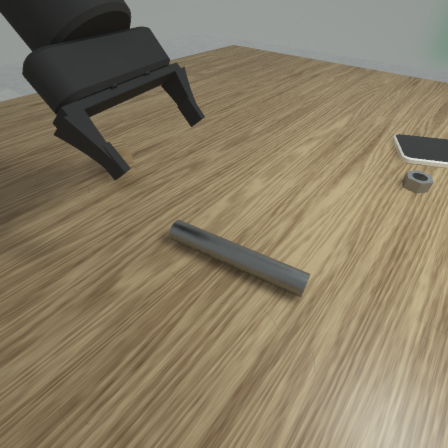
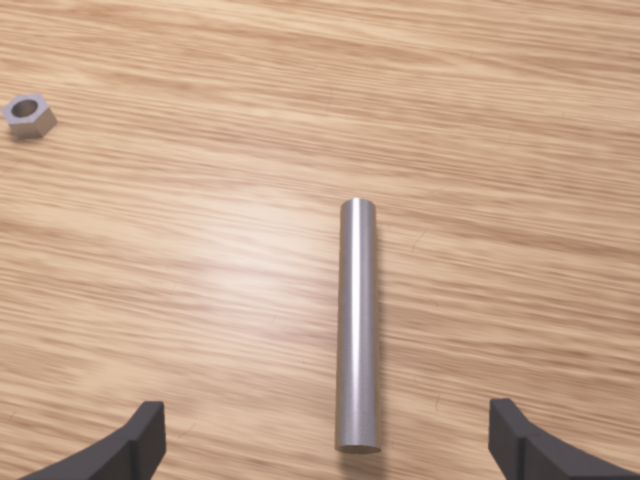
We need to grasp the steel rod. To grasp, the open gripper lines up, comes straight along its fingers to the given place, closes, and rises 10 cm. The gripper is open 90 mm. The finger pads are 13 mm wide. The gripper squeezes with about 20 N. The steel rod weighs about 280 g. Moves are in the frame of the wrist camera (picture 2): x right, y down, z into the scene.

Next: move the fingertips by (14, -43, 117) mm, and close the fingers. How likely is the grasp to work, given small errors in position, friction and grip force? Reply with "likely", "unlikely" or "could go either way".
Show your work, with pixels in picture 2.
Open fingertips: (263, 258) and (440, 256)
Their height above the table: 11 mm
Way in: clear.
The fingers overlap it by 17 mm from their tips.
Width at the pads: 18 mm
Once gripped, the pads press on it head-on.
Weight: about 280 g
Center of mass: (358, 313)
The pads can hold that.
Answer: likely

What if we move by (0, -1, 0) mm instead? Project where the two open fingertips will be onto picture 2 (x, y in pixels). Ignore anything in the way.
(165, 424) and (488, 422)
